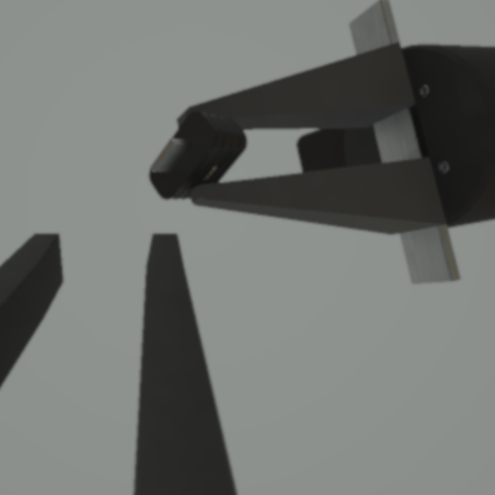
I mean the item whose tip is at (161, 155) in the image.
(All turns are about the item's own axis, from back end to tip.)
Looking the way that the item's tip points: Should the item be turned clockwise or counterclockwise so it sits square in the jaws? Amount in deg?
29.8° counterclockwise
